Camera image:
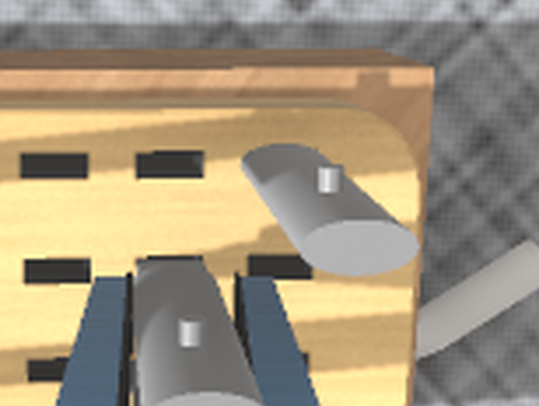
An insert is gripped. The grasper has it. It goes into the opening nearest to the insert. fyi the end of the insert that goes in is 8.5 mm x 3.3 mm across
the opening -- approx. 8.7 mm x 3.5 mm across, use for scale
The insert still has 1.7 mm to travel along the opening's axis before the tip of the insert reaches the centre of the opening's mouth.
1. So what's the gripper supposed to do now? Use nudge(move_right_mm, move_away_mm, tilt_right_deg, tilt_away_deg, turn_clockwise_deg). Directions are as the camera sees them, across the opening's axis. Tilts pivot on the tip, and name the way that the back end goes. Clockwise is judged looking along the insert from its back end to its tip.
nudge(0.0, 0.1, 0, 0, 0)
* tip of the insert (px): (170, 272)
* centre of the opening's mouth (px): (169, 269)
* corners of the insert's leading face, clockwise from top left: (138, 261), (201, 260), (201, 283), (138, 284)
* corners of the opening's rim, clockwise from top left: (135, 256), (203, 255), (203, 281), (135, 282)
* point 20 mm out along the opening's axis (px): (181, 317)
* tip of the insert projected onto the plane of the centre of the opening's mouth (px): (169, 268)
